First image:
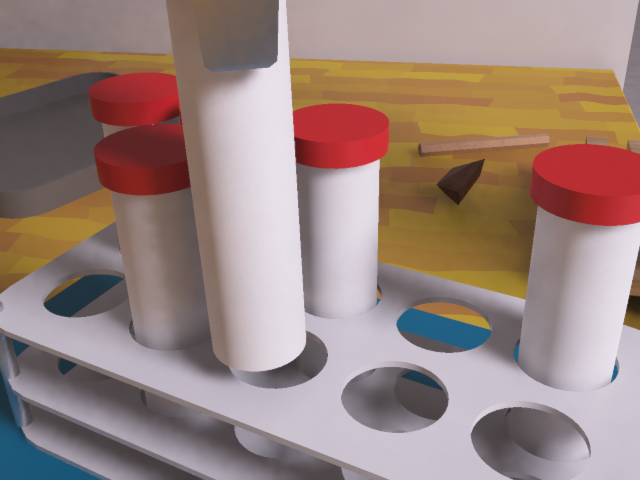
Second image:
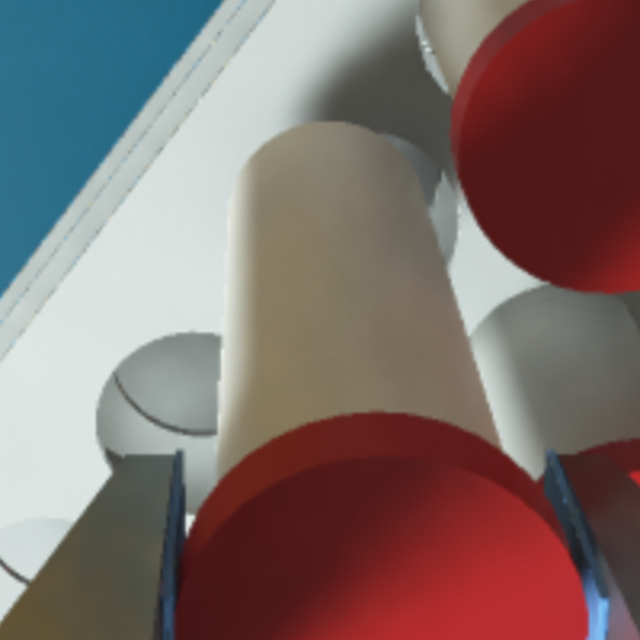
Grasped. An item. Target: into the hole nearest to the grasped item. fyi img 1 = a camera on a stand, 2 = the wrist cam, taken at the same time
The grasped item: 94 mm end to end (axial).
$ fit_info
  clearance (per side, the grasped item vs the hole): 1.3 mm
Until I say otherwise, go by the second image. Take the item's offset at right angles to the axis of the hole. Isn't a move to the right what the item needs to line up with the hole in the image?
Yes
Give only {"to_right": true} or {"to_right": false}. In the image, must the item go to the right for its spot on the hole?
{"to_right": true}
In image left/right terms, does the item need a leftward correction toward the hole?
No
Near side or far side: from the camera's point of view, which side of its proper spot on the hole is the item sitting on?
Near side
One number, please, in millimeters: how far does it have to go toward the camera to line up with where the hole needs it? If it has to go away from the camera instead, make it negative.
-5.0 mm
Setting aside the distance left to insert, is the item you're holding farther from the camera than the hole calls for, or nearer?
Nearer
